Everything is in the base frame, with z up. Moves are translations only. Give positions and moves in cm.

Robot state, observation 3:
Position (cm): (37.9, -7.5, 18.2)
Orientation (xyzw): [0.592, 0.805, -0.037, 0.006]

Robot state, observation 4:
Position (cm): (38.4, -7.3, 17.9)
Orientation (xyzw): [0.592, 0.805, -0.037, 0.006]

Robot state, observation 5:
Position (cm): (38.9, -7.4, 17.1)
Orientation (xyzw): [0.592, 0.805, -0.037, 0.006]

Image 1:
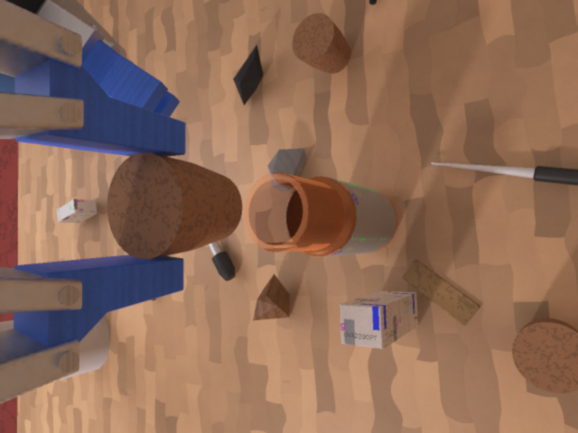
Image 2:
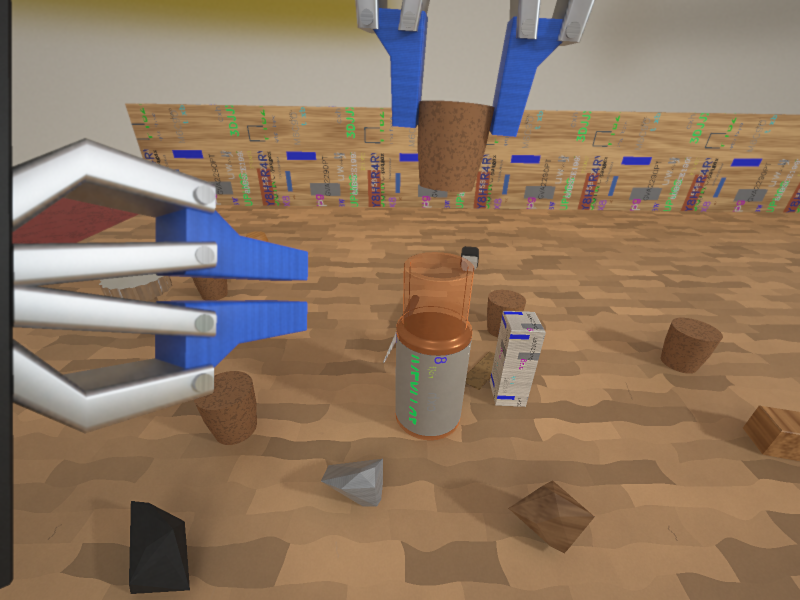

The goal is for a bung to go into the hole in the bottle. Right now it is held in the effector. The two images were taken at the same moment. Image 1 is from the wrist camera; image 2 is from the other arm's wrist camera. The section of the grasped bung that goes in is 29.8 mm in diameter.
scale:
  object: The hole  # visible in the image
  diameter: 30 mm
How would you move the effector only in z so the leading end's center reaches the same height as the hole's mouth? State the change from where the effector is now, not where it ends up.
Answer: (0.0, 0.0, -3.9)

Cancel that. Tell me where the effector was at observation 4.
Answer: (38.4, -7.3, 17.9)
